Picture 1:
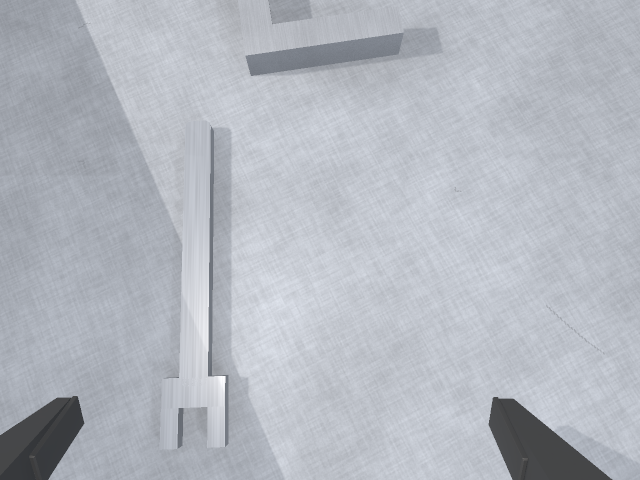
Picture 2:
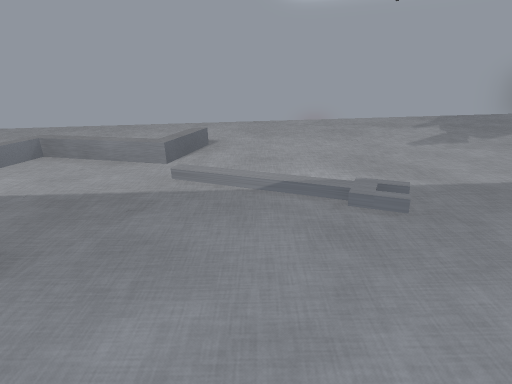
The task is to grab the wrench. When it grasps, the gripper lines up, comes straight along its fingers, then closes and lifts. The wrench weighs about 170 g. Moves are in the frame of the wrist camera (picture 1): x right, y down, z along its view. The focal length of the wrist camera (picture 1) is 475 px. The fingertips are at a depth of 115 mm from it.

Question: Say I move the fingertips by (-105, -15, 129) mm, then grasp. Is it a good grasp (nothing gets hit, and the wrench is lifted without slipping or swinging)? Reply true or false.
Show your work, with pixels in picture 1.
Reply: Open fingertips: (2, 290) and (194, 290)
Their height above the table: 5 mm
Way in: a finger hits the wrench at (192, 303).
Answer: false
